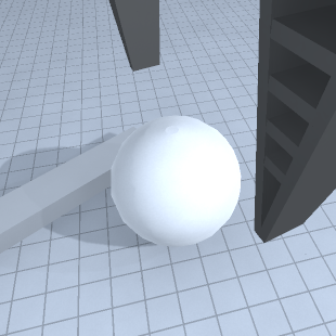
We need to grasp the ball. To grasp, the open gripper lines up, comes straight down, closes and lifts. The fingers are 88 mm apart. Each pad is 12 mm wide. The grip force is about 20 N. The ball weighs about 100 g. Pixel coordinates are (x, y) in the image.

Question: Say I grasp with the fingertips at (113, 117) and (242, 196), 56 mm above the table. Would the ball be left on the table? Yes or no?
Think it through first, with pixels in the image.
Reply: Way in: clear.
The fingers overlap it by 12 mm from their tips.
They meet a corner or a slope.
That's too steep for friction to hold.
Answer: Yes
